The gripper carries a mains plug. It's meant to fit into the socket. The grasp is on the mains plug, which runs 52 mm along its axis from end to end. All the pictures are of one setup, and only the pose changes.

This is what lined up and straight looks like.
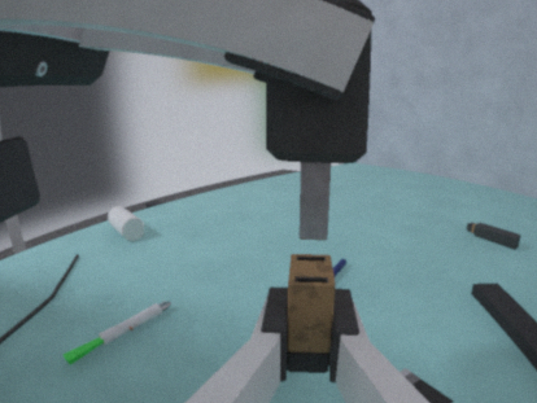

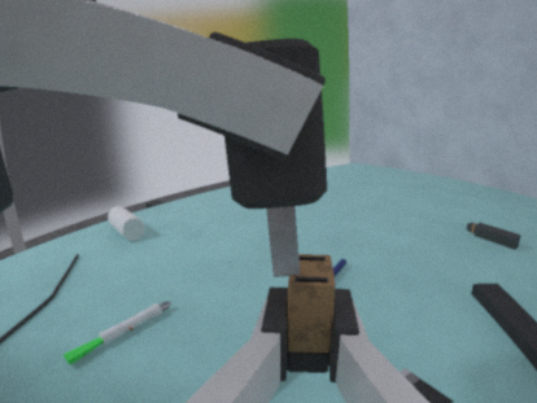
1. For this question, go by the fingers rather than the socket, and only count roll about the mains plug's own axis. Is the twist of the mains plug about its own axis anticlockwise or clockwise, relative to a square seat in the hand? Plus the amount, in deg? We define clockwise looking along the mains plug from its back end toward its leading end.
Anticlockwise, 1 deg
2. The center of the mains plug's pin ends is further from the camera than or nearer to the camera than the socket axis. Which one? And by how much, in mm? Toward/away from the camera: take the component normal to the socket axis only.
Further, 0.6 mm
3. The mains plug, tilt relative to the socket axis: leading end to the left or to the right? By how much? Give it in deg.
Right, 5 deg
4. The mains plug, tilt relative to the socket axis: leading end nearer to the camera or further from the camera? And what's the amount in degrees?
Nearer, 1 deg
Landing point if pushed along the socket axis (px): (286, 266)
